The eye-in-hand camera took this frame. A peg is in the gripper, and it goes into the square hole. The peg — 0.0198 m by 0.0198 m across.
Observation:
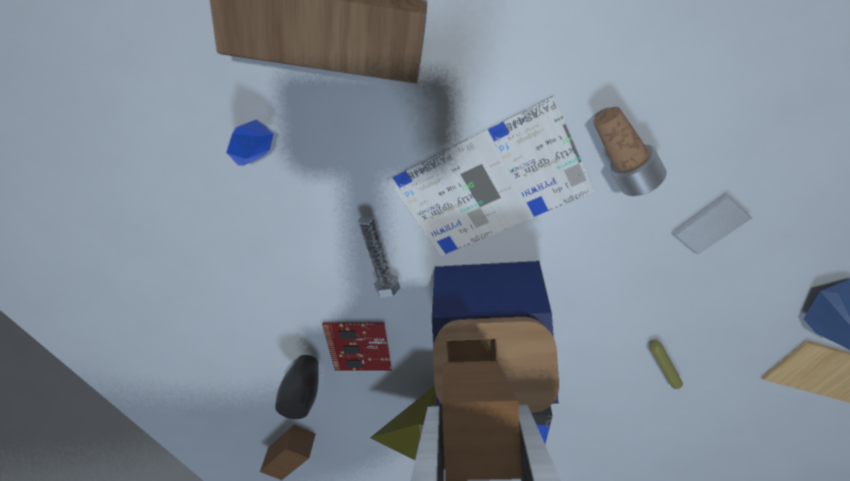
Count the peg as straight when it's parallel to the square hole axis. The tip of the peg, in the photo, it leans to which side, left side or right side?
left
